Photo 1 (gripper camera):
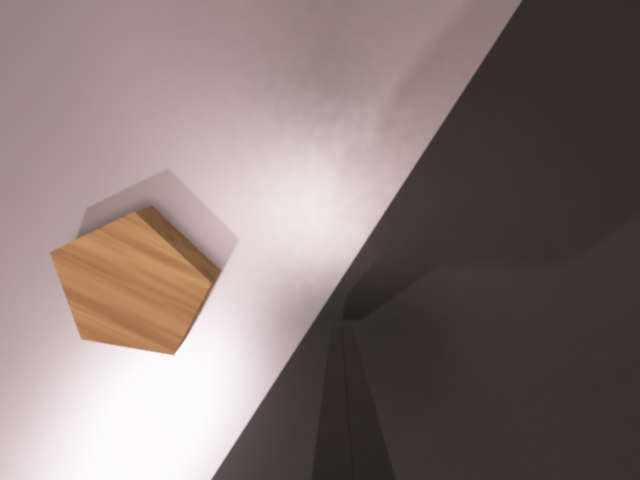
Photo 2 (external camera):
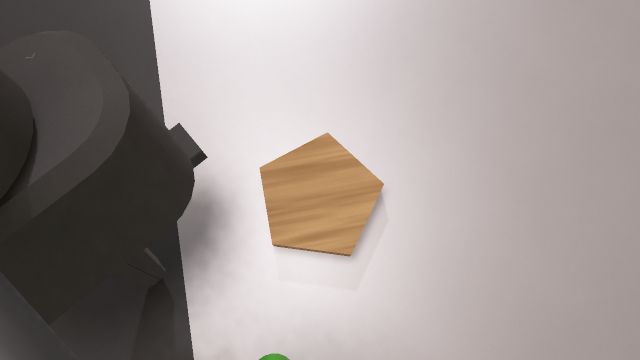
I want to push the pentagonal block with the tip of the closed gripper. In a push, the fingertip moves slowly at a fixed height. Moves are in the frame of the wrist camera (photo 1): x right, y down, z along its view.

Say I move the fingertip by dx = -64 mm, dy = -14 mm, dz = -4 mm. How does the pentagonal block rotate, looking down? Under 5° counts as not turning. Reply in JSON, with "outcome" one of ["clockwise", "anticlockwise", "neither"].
{"outcome": "neither"}

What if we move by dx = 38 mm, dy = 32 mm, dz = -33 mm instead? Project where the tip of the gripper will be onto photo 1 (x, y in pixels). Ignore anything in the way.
[474, 471]

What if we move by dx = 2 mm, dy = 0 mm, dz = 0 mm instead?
[345, 333]

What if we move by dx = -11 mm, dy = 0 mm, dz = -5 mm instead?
[313, 336]

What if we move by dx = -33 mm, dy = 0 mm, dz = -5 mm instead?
[256, 336]
